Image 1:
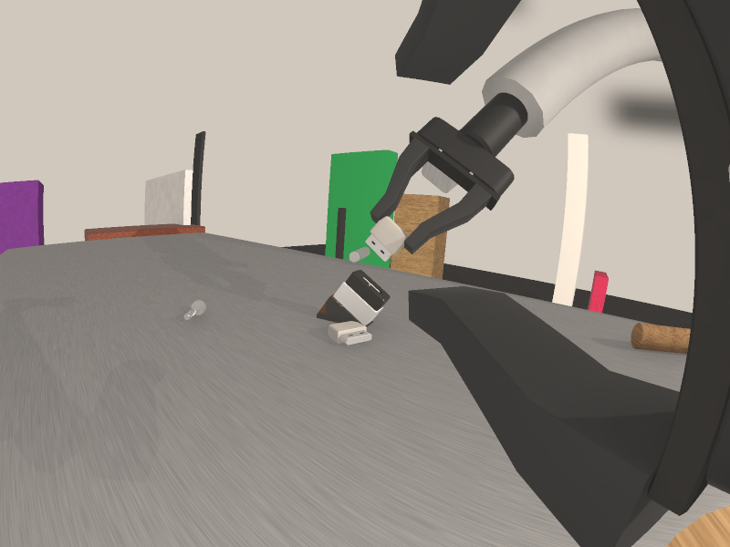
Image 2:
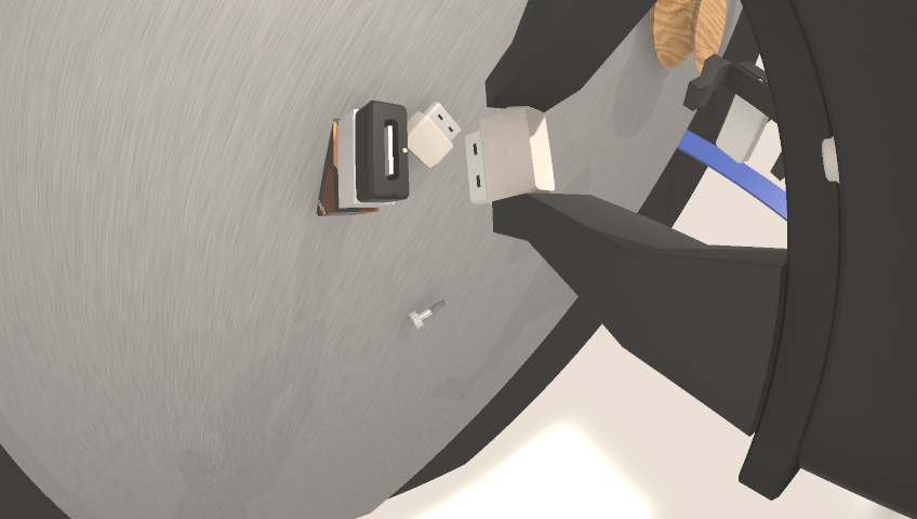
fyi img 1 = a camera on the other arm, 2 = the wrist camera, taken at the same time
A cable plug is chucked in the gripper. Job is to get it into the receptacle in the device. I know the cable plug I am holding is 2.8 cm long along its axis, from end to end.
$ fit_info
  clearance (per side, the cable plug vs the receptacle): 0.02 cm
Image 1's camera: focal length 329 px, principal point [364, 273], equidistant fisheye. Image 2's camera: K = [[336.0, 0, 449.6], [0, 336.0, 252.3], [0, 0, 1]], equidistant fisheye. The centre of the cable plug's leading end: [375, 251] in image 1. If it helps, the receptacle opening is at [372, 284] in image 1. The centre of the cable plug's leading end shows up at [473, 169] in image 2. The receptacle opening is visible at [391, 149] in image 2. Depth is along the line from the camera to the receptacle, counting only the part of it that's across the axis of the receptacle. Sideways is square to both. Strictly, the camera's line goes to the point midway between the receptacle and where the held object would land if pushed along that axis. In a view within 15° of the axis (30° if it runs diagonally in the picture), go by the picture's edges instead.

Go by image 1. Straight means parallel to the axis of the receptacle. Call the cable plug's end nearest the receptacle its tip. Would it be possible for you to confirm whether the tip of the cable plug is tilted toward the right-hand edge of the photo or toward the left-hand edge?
It is tilted toward the left-hand edge.
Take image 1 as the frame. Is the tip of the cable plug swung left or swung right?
It's swung left.
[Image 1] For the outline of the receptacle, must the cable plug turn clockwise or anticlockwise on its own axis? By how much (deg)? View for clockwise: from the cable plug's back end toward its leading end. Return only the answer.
1° anticlockwise
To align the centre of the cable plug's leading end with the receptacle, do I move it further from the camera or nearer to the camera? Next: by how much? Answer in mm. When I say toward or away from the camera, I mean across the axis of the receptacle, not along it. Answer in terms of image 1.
11.1 mm further
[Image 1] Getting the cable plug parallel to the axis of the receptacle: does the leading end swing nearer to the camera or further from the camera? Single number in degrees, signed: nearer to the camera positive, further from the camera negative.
0
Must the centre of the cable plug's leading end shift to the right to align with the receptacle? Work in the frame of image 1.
yes
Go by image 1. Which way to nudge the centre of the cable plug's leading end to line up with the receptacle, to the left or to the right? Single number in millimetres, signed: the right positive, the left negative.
15.0
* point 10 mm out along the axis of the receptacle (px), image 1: [378, 275]
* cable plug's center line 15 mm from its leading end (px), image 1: [387, 238]
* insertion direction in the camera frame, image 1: [-0.56, 0.74, 0.37]
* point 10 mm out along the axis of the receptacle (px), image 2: [405, 143]
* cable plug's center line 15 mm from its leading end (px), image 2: [506, 158]
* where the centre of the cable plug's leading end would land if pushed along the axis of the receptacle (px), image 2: [422, 181]
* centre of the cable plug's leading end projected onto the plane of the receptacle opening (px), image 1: [355, 277]
